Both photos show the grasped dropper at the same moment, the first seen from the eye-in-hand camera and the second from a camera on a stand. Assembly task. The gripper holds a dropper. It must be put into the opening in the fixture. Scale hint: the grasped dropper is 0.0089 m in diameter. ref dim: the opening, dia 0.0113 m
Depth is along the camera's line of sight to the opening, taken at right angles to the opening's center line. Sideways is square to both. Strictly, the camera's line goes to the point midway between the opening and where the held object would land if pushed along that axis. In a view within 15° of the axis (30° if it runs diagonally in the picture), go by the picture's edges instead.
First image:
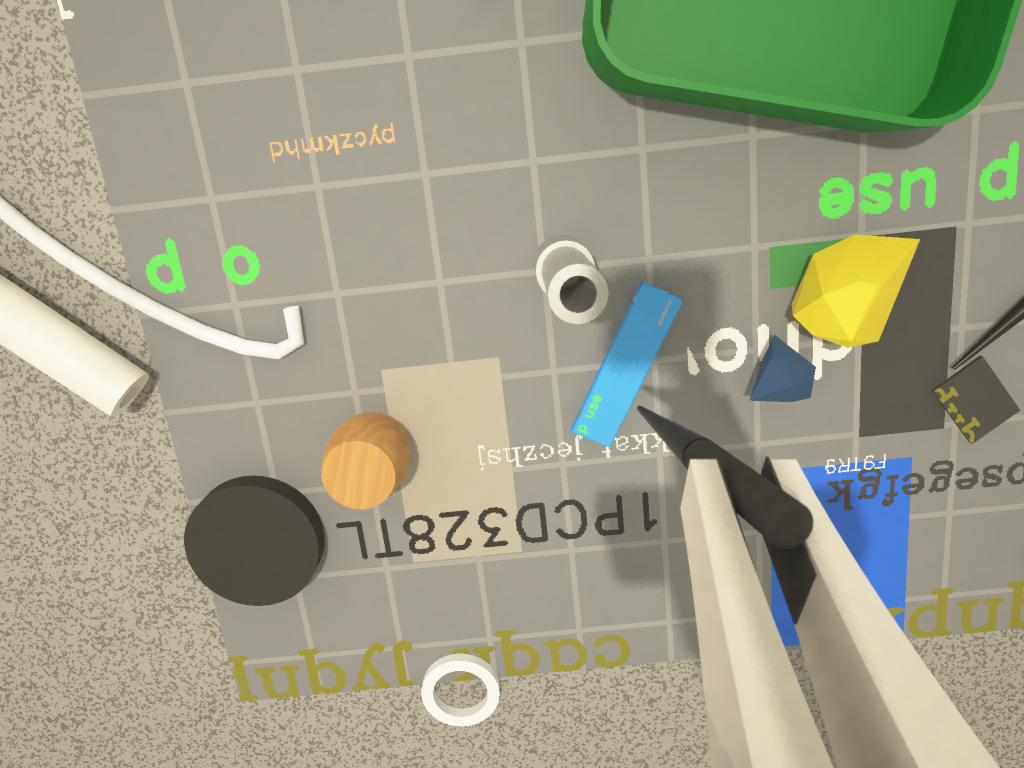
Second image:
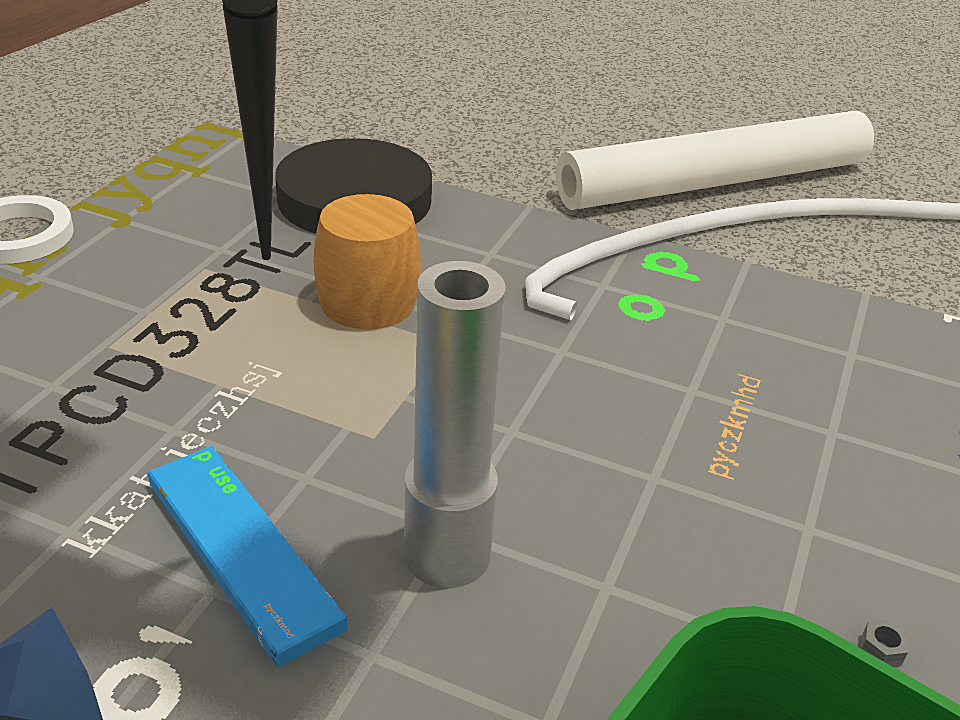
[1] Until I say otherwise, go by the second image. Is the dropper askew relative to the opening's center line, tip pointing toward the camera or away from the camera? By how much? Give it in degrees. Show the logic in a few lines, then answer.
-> If it were straight, the dropper would be seen about 58° from end-on
It's seen about 50° from end-on
Its rear end leans 58 - 50 = 8° toward the camera, so its tip points away from the camera
Answer: Away, 8 deg
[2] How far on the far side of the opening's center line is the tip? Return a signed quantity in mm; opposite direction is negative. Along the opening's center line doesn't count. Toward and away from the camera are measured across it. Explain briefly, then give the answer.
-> Tip at [266, 257], opening at [461, 284]
Gap along the axis ≈ 4.3 mm
Pushed straight in, it lands at [267, 274]
Its miss has a component of 11.0 px away from the camera
Scale that way ≈ 2.69 px/mm
Offset = 11.0 / 2.69 = 4.1 mm
Answer: 4.1
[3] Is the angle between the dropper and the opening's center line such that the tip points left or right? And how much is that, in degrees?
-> Left, 2 deg
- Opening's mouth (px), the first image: [578, 294]
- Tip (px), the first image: [639, 408]
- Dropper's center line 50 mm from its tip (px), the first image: [694, 451]
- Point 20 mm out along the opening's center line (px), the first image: [584, 305]
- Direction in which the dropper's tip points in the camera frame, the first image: [-0.10, -0.18, 0.98]
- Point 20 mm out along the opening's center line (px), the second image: [466, 199]
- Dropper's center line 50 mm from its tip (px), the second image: [251, 30]
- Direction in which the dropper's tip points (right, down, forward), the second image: [-0.10, 0.70, 0.71]
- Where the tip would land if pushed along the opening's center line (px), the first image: [637, 404]
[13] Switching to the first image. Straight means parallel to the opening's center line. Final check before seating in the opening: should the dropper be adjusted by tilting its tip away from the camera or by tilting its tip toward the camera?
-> It should be adjusted by tilting its tip 3° toward the camera.
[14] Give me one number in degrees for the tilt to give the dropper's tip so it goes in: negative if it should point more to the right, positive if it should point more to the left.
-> -8°
